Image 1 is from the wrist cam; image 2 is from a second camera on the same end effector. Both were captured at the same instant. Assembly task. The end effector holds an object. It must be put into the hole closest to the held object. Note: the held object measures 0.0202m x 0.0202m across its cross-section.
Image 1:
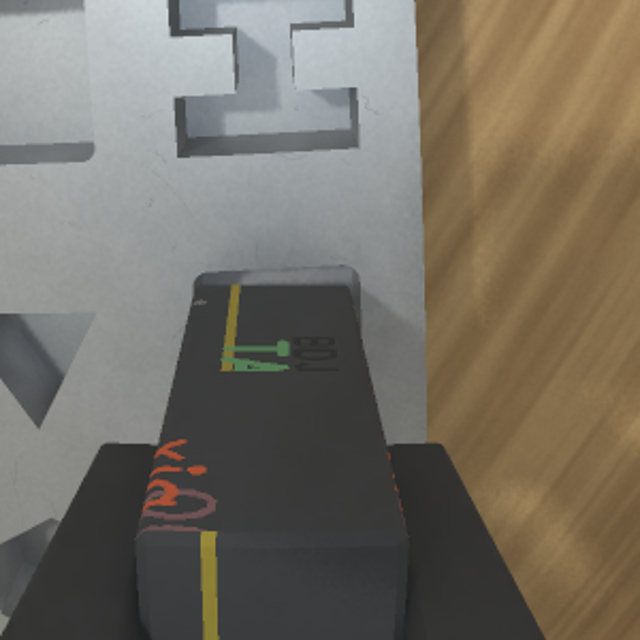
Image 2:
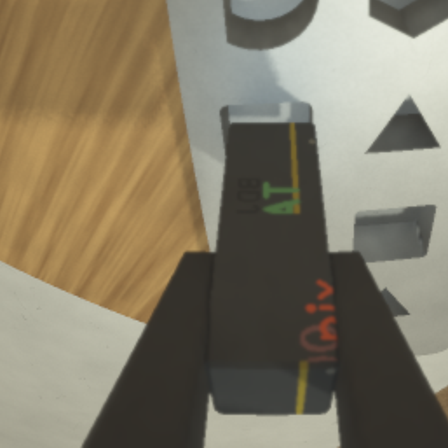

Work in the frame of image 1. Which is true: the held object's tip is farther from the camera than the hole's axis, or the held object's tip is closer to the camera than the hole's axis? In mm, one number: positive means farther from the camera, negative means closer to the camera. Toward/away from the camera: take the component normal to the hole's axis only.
-0.6
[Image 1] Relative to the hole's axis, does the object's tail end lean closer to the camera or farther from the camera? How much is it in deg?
0°
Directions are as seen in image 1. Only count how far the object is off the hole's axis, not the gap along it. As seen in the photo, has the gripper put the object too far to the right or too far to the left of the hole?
It has put it too far to the left.
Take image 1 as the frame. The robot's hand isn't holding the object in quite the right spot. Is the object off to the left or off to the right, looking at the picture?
It's off to the left.
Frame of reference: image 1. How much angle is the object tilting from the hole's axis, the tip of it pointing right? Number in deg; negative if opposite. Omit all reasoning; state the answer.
0
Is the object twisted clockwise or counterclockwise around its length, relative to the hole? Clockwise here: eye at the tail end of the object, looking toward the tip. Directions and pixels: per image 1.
Clockwise
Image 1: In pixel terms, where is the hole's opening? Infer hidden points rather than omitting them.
(279, 346)
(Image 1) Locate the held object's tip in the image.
(272, 354)
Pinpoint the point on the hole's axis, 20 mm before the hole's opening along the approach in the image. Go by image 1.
(280, 406)
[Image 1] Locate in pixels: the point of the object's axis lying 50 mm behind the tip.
(272, 559)
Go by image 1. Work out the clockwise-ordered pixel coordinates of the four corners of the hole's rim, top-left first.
(191, 272), (359, 263), (364, 415), (203, 423)
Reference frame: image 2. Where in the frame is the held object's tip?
(272, 153)
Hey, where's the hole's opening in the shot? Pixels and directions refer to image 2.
(268, 140)
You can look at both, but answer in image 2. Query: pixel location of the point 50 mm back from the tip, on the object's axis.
(272, 330)
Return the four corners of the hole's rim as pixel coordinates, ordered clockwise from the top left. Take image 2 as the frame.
(218, 105), (312, 101), (313, 172), (228, 175)
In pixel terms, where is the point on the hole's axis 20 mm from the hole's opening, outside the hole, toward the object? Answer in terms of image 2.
(267, 196)
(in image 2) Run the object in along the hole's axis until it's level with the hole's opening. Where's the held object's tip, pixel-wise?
(272, 142)
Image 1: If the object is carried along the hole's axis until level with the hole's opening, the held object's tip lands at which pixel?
(272, 342)
